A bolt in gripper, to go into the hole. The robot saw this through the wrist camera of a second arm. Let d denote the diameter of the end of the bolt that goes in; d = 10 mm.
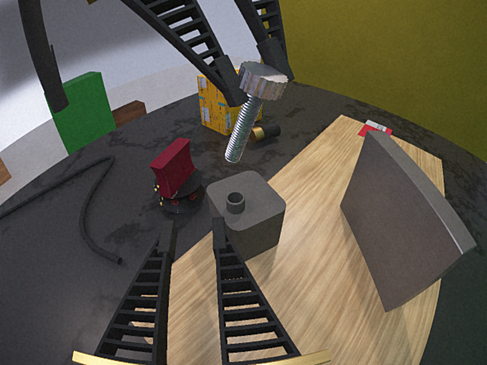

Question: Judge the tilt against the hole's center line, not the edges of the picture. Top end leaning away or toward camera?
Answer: toward
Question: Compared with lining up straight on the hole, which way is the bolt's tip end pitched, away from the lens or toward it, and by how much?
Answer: Away from the lens, 8°
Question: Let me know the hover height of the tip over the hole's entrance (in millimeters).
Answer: 25.8 mm
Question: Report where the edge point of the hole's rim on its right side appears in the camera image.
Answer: (242, 197)
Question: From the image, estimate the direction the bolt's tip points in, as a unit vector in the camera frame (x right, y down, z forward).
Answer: [-0.30, 0.63, 0.72]
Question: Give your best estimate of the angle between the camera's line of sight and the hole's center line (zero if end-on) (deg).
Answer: 44°
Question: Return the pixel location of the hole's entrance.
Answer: (235, 197)
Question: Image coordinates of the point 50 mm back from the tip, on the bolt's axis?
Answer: (258, 87)
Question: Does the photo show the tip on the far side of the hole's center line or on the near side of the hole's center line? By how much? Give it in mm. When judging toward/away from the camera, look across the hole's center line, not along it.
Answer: Far side, 9.9 mm
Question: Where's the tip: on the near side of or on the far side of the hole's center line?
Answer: Far side
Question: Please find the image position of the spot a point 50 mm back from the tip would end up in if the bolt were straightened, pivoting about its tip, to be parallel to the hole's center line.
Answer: (228, 79)
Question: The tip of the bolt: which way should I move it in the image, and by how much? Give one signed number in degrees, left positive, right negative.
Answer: -17°
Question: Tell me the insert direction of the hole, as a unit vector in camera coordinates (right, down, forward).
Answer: [0.01, 0.74, 0.67]
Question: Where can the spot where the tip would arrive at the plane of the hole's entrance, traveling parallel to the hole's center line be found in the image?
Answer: (233, 187)
